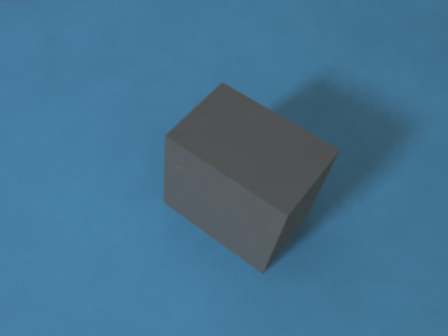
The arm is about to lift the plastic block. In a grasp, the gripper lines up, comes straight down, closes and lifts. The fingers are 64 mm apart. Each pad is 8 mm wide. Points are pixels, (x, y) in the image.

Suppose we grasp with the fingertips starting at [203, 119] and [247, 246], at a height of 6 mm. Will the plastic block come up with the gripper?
No.
